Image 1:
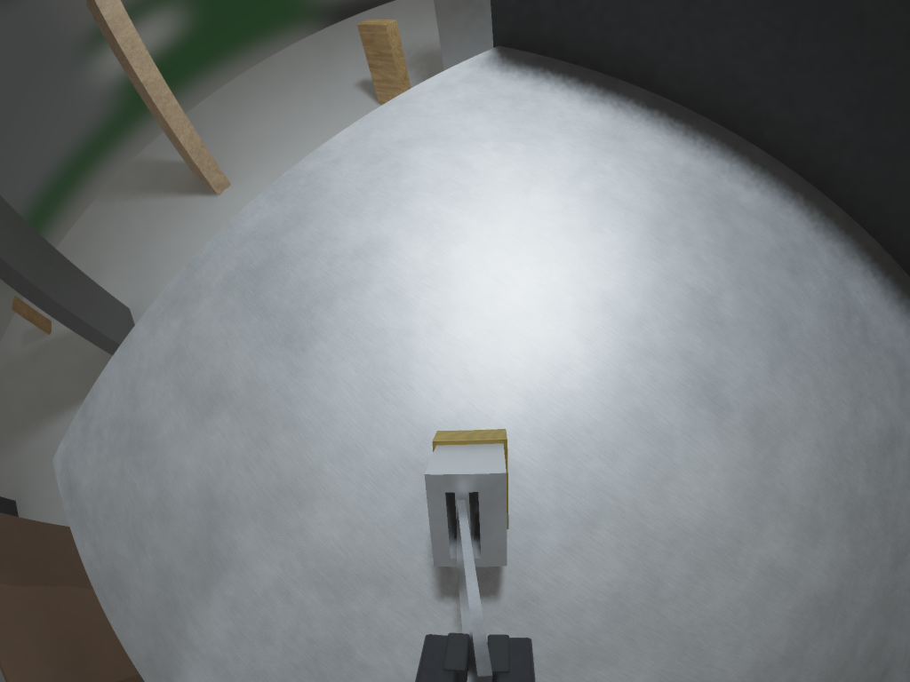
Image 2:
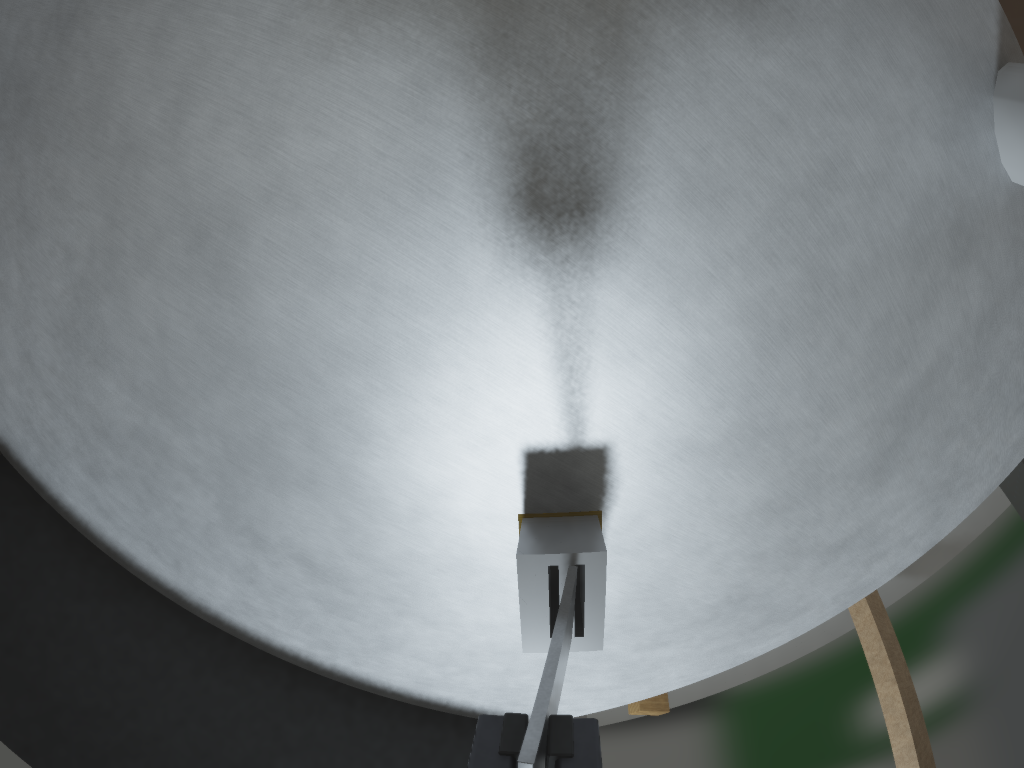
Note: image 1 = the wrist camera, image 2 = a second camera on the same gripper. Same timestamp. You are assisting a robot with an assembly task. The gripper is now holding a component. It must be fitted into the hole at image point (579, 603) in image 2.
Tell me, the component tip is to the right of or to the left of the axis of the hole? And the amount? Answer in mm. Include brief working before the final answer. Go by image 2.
Tip at [570, 604], hole at [579, 603]
Gap along the axis ≈ 3.1 mm
Pushed straight in, it lands at [570, 600]
Its miss has a component of 9.1 px to the left
Scale that way ≈ 2.33 px/mm
Offset = 9.1 / 2.33 = 3.9 mm
Final answer: left, 3.9 mm
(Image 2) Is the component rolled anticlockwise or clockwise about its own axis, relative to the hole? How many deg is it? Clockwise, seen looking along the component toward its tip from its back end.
clockwise, 3°
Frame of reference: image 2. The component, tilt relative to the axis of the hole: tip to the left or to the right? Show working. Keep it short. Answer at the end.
Tip at [570, 604]
50 mm back along its center line: [553, 685]
If it were straight, that would be at [574, 687]
The difference has a component of 21.5 px to the left
At about 3.13 px/mm, that's 21.5 / 3.13 = 6.9 mm
Its back end leans asin(6.9 / 50) = 8° that way, so its tip points to the right
Final answer: right
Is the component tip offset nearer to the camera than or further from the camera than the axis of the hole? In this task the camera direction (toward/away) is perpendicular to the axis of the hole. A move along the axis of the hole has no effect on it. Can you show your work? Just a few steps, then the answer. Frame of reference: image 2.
Image 2: tip at [570, 604], hole at [579, 603]
Image 1: tip at [460, 533], hole at [452, 527]
Let g be the gap along the axis, d the offset away from image 2's camera, and s the offset to the right in image 2
s ≈ -3.9 mm
In image 2 it looks 0.1 mm out along the axis: 0.58 g + 0.82 d + 0.01 s = 0.1
In image 1 it looks 2.4 mm out along the axis: 0.56 g - 0.8 d + 0.22 s = 2.4
Solving: g = 3.0 mm, d = -2.0 mm
Final answer: nearer
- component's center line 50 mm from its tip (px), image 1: [468, 606]
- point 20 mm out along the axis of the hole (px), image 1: [448, 551]
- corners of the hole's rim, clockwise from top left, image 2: [574, 564], [585, 564], [584, 636], [574, 637]
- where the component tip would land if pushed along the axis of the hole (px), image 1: [461, 530]
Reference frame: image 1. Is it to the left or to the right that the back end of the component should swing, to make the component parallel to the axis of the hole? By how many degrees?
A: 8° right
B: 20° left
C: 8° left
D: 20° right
C
